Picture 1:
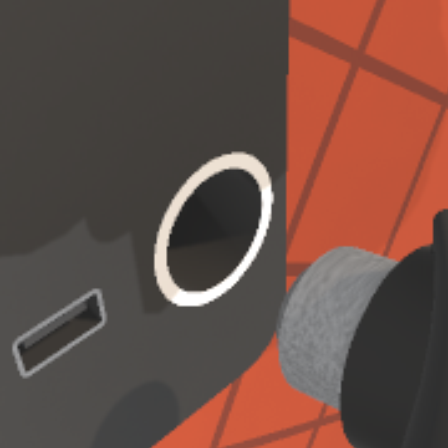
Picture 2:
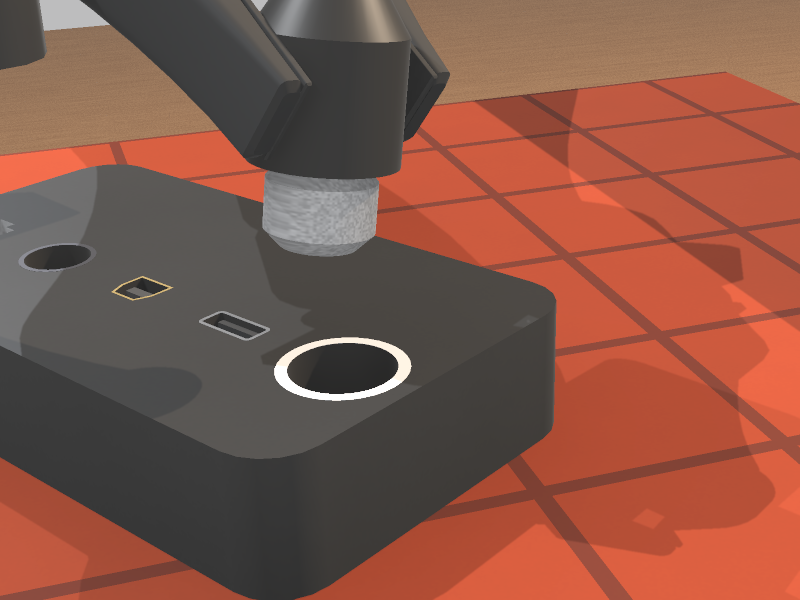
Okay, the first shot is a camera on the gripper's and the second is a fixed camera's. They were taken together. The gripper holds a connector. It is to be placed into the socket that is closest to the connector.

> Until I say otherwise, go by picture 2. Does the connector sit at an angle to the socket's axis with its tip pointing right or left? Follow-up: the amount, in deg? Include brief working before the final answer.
Tip at (318, 245)
30 mm back along its center line: (329, 61)
If it were straight, that would be at (307, 65)
The difference has a component of 22.5 px right
At about 6.42 px/mm, that's 22.5 / 6.42 = 3.5 mm
Its rear end leans asin(3.5 / 30) = 7° that way, so its tip points left
Answer: 7° left
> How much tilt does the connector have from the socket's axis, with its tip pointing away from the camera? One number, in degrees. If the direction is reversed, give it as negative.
-6
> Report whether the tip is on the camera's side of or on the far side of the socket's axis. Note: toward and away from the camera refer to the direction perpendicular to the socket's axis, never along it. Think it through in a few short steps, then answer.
Picture 2: tip at (318, 245), socket at (342, 367)
Picture 1: tip at (311, 313), socket at (216, 231)
Let g be the gap along the axis, d the offset away from picture 2's camera, and s the offset to the right in picture 2
s ≈ -2.9 mm
In picture 2 it looks 20.3 mm out along the axis: 0.89 g + 0.46 d = 20.3
In picture 1 it looks 14.9 mm out along the axis: 0.8 g - 0.59 d - 0.03 s = 14.9
Solving: g = 21.0 mm, d = 3.4 mm
Answer: far side
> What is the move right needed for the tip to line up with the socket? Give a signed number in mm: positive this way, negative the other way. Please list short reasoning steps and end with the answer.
Tip at (318, 245), socket at (342, 367)
Gap along the axis ≈ 21.0 mm
Pushed straight in, it lands at (325, 359)
Its miss has a component of 17.3 px left
Scale that way ≈ 5.89 px/mm
Offset = 17.3 / 5.89 = 2.9 mm
Answer: 2.9
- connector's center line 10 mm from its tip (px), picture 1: (378, 339)
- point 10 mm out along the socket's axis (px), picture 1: (269, 261)
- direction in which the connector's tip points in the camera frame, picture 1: [-0.83, -0.25, 0.50]
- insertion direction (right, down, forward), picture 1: [-0.82, -0.39, 0.42]
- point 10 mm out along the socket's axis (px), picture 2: (339, 313)
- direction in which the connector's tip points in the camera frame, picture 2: [-0.08, 0.95, 0.30]
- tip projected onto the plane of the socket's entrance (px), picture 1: (192, 244)
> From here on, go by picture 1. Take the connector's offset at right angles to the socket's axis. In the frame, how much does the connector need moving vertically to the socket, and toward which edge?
3.2 mm, toward the top edge
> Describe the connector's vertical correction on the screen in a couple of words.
Move it up
